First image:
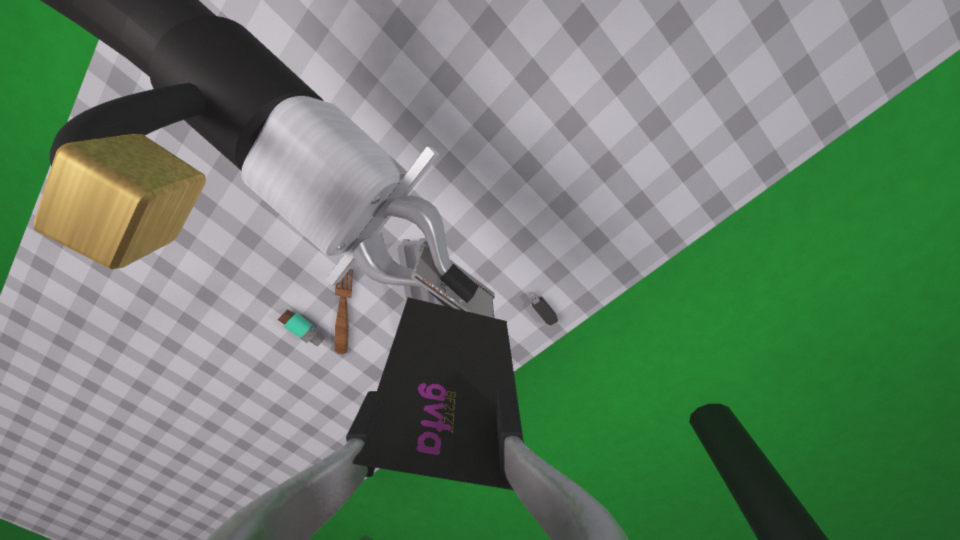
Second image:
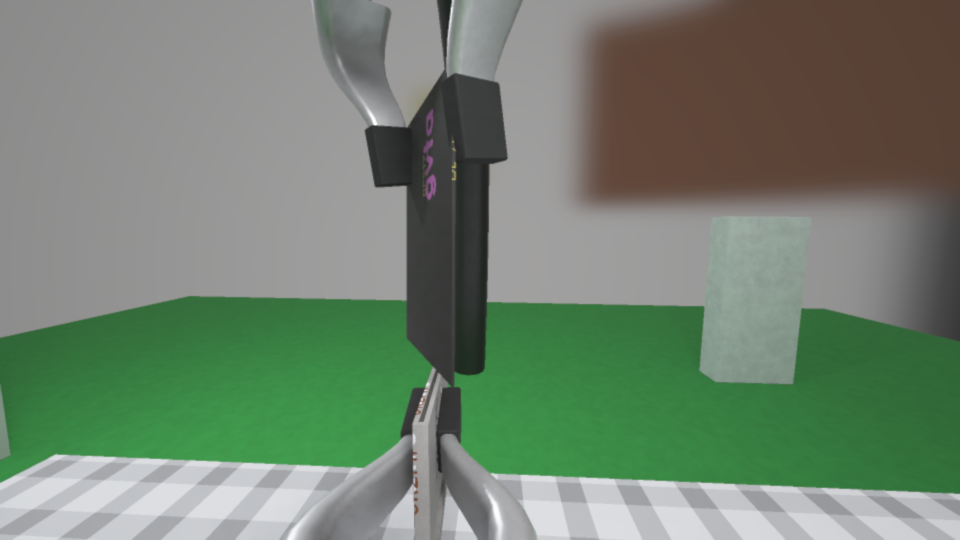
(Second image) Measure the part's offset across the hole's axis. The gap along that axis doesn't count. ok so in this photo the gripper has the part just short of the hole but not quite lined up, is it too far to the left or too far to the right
too far to the left
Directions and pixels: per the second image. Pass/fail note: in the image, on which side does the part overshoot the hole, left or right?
Left
